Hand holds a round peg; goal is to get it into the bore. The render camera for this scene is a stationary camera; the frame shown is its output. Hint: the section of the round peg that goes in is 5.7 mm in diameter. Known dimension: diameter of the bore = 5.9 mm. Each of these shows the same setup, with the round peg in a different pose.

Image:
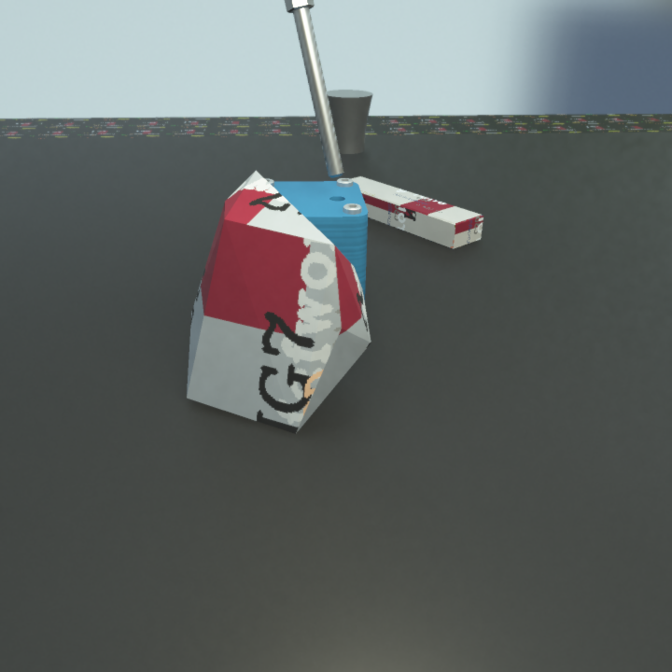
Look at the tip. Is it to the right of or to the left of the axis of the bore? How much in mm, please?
0.4 mm left
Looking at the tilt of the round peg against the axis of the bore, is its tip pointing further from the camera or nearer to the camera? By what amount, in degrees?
11 degrees nearer
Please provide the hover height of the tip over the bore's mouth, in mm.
8.8

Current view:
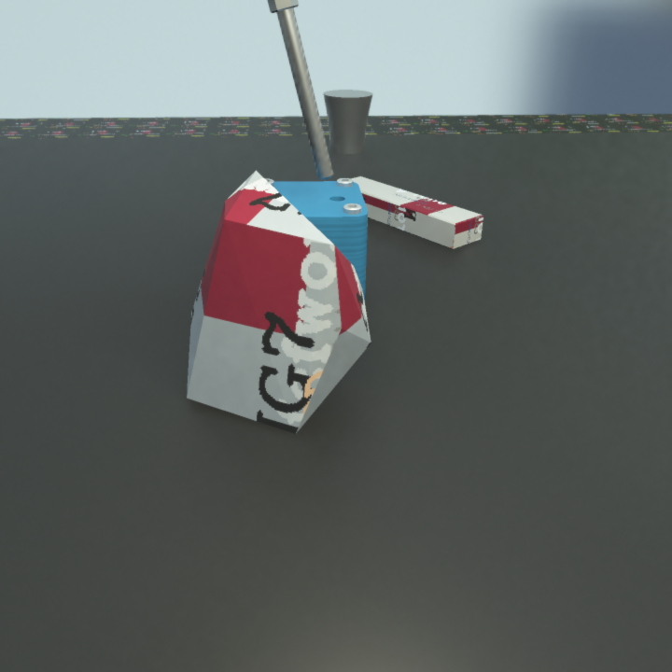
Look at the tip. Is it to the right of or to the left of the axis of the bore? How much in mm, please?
4.1 mm left
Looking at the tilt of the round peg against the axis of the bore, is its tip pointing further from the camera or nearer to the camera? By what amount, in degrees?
2 degrees nearer
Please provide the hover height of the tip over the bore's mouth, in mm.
8.3

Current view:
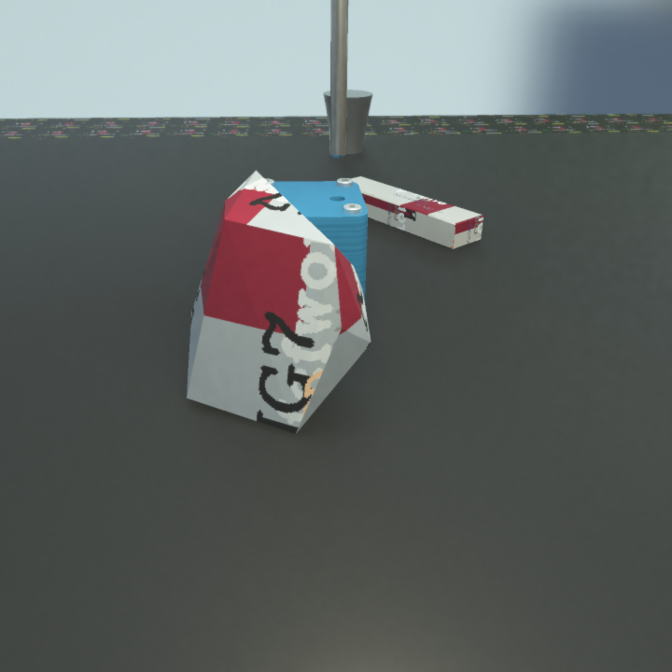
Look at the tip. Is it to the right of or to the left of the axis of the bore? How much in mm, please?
0.0 mm
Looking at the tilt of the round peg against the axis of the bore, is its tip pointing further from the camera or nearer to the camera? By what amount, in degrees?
0 degrees
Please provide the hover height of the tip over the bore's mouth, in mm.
15.7

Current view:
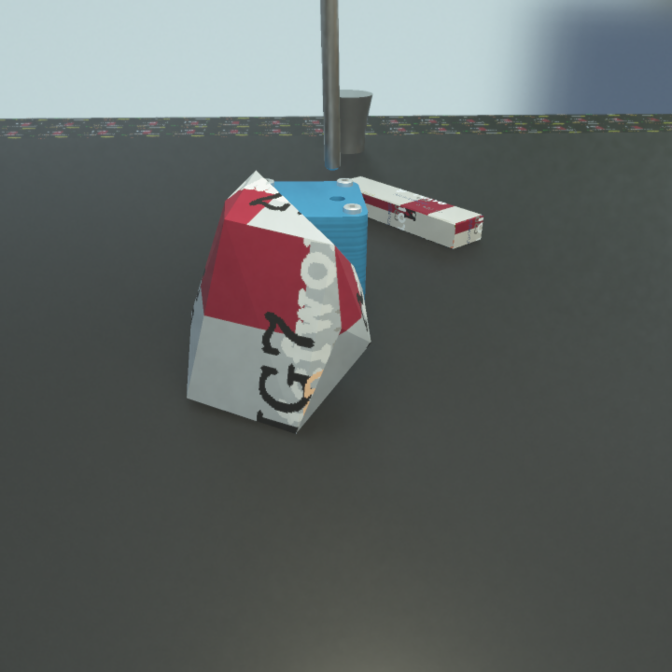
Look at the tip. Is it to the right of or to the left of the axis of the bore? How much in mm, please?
1.8 mm left
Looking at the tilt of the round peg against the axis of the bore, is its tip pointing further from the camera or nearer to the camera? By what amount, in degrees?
7 degrees further
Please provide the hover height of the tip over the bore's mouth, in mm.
12.0

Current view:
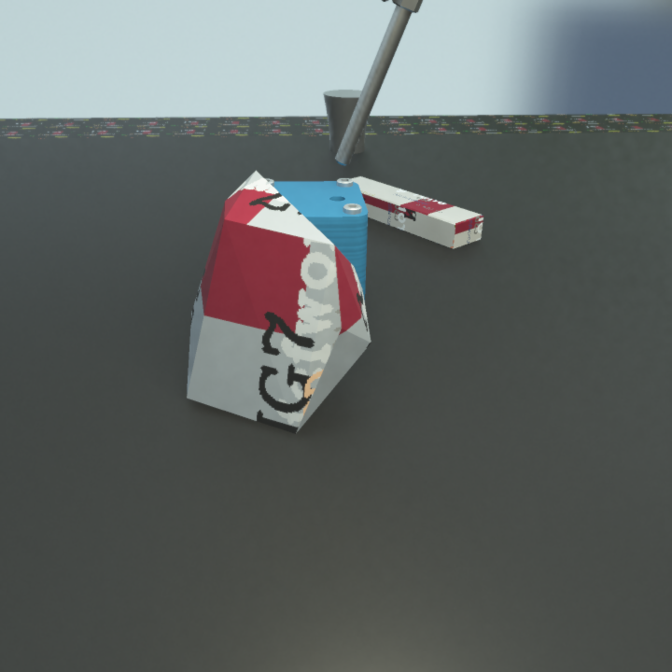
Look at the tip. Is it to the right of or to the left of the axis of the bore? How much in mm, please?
1.3 mm right
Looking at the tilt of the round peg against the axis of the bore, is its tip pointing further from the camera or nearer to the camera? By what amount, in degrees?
4 degrees further
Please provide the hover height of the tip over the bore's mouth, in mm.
11.4
